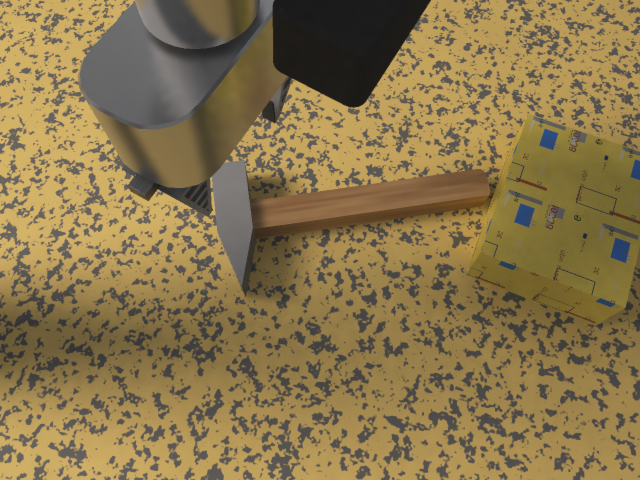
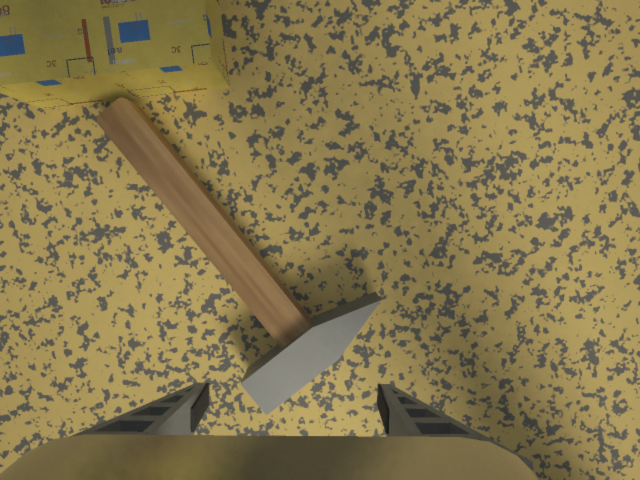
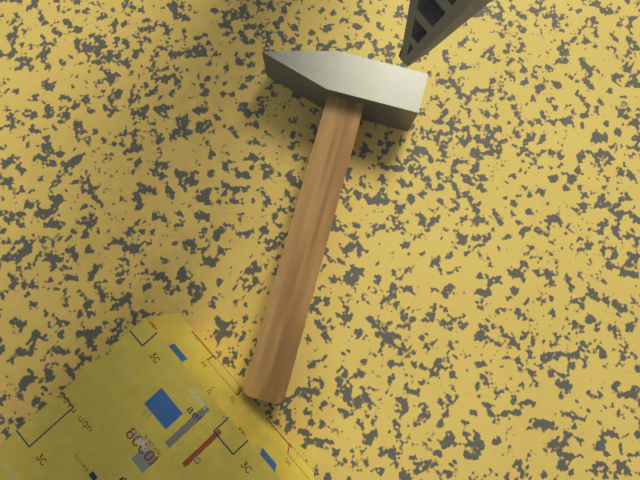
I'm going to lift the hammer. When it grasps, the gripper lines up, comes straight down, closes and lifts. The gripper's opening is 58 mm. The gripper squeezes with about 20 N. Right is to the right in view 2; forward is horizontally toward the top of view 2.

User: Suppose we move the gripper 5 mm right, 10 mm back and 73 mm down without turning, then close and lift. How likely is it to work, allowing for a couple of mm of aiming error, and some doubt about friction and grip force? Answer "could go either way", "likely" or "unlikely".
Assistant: could go either way
